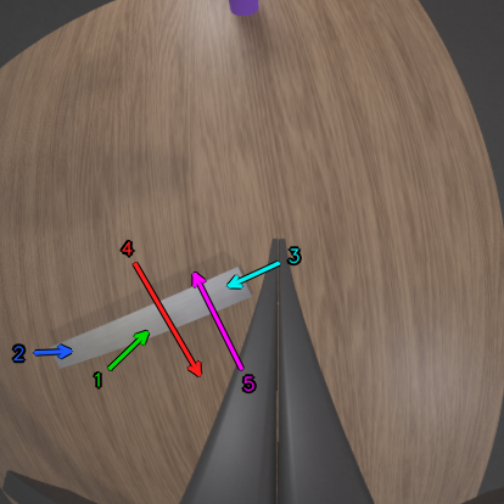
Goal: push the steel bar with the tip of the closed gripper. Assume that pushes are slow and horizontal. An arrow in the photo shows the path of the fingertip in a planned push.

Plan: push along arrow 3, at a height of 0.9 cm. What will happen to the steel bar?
It slides along with almost no turn.

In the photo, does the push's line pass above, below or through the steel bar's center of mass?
Through it

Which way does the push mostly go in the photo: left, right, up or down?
left
